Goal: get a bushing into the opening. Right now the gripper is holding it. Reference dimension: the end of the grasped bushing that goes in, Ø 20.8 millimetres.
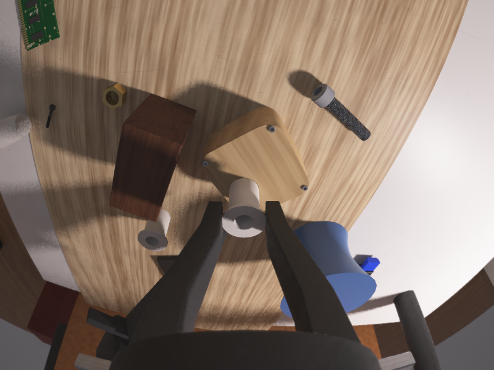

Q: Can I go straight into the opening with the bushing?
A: Yes. It's lined up and straight, so slide it straight in.
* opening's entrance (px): (244,189)
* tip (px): (244,189)
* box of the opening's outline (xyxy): [229, 178, 258, 200]
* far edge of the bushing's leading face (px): (244,200)
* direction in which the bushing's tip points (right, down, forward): [-0.01, -0.61, 0.79]
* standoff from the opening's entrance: 0 mm
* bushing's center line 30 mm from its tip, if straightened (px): (244,219)
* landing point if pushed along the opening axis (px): (244,189)
